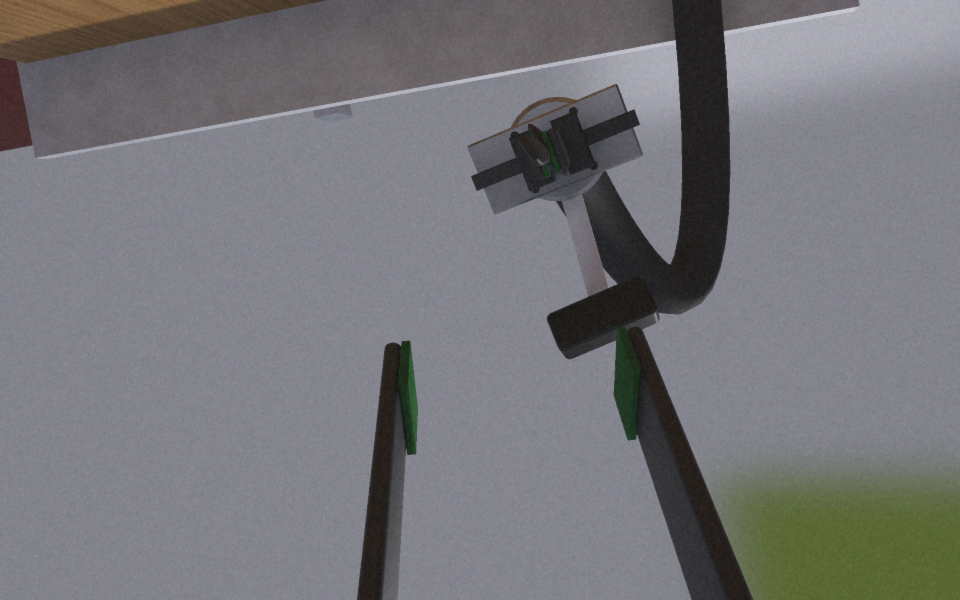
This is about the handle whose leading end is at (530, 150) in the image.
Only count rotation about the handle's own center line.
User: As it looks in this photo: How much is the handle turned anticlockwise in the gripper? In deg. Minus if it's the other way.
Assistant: 15

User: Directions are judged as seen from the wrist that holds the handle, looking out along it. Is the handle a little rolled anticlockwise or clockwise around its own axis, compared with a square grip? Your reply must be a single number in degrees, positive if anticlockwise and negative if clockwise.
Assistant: -15

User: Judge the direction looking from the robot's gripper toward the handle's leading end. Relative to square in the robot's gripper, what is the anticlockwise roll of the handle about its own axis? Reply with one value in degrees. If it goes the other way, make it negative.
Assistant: -15
